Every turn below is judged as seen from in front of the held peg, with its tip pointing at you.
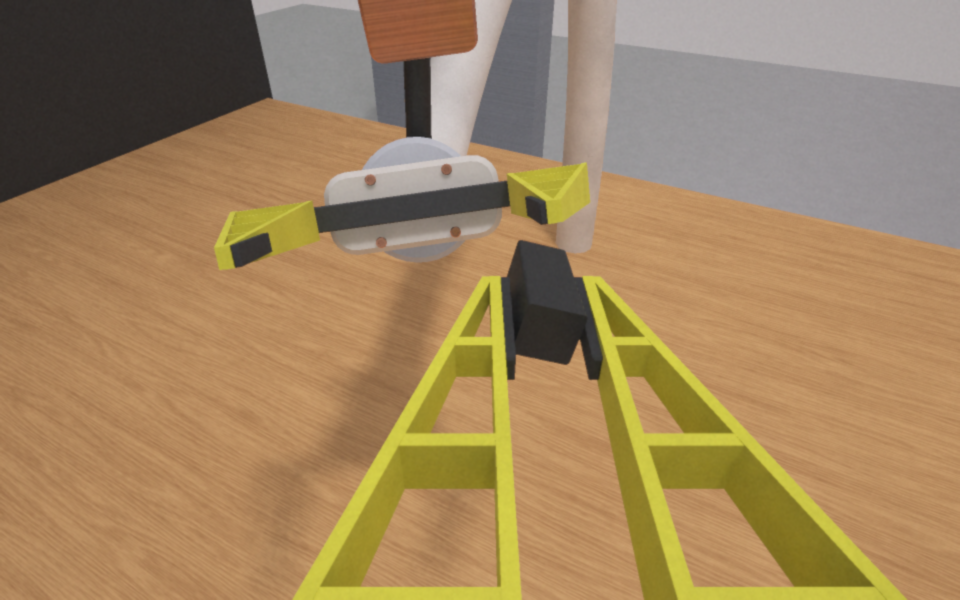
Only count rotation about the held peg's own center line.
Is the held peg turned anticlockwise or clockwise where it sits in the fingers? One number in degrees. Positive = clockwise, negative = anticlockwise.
-14.3
